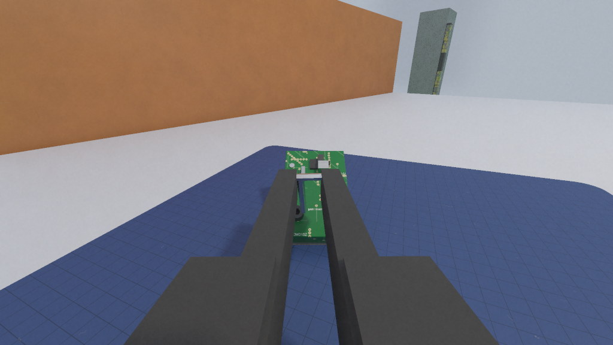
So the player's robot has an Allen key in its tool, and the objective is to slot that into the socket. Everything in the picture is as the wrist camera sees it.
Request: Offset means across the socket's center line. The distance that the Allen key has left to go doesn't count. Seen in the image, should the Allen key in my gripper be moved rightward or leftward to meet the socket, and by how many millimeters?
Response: Leftward, 5.0 mm

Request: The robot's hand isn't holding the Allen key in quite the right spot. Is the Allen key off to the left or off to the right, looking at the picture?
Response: It's off to the right.

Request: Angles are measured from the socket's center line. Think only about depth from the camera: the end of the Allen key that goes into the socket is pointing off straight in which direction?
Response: Toward the camera

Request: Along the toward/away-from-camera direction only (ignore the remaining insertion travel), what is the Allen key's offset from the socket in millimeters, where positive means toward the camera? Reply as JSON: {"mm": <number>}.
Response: {"mm": 3.7}

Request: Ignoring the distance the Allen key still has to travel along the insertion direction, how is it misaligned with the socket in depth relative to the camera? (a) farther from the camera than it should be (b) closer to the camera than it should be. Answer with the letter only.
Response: b

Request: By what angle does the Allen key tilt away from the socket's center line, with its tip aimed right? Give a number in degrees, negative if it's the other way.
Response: +1.3

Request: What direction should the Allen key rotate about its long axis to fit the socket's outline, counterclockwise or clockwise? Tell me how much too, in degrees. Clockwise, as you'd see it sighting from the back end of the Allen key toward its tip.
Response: Can't tell exactly from this view: somewhere between 28.0 degrees clockwise and 15.0 degrees counterclockwise. A closer look or another angle would help.

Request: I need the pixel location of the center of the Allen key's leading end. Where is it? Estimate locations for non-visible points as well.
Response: (303, 211)

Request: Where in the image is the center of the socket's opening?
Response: (296, 211)

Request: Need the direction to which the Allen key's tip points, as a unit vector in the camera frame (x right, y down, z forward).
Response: [0.05, 0.68, 0.73]

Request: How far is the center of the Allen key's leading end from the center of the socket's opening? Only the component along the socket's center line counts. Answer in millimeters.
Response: 7.4 mm

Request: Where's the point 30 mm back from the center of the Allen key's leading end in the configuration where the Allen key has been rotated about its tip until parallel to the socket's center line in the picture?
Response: (302, 189)
